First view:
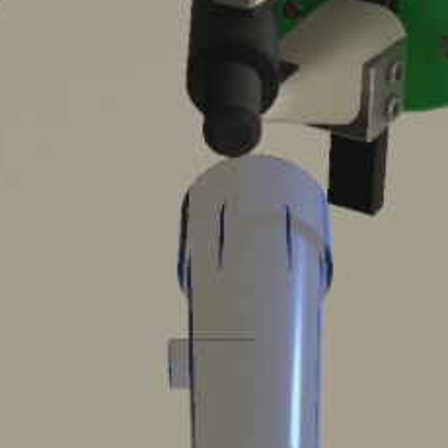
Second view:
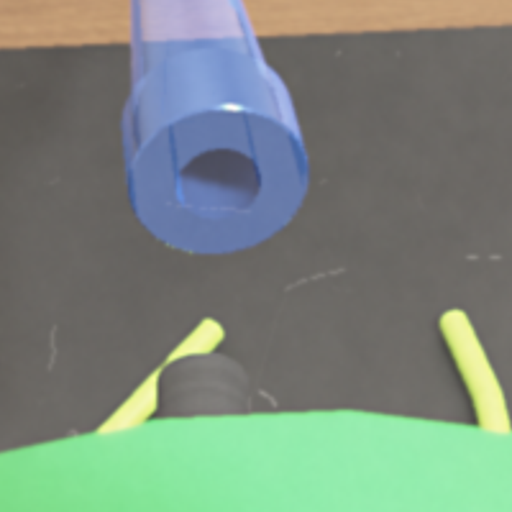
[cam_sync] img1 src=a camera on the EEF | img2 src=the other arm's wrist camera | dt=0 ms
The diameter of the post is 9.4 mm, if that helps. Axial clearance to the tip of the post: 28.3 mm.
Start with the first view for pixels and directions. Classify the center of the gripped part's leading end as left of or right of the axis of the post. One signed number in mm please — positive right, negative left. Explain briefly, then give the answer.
Leading end at [255, 215], post at [232, 135]
Gap along the axis ≈ 28.3 mm
Pushed straight on, it lands at [254, 123]
Its miss has a component of 21.9 px right
Scale that way ≈ 6.33 px/mm
Offset = 21.9 / 6.33 = 3.5 mm
Final answer: +3.5
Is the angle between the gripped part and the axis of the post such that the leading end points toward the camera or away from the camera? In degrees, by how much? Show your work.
If it were straight, the gripped part would be seen about 31° from end-on
It's seen about 36° from end-on
Its rear end leans 36 - 31 = 5° away from the camera, so its leading end points toward the camera
Final answer: 5° toward
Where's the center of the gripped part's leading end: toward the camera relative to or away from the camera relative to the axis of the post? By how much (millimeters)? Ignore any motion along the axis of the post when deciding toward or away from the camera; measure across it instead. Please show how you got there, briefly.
The first view: leading end at [255, 215], post at [232, 135]
The second view: leading end at [218, 184], post at [201, 375]
Let g be the gap along the axis, d the offset away from the first view's camera, and s the offset to the right in the first view
s ≈ 3.5 mm
In the first view it looks 11.2 mm out along the axis: 0.46 g + 0.89 d - 0.01 s = 11.2
In the second view it looks 22.0 mm out along the axis: 0.69 g + 0.06 d + 0.72 s = 22.0
Solving: g = 28.4 mm, d = -2.1 mm
Final answer: 2.1 mm toward
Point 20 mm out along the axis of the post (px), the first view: [231, 199]
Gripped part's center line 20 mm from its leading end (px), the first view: [255, 305]
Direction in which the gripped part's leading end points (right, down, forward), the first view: [0.00, -0.65, 0.76]
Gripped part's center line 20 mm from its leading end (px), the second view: [201, 92]
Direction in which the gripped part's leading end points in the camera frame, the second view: [0.07, 0.63, -0.78]
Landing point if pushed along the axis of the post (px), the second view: [225, 351]
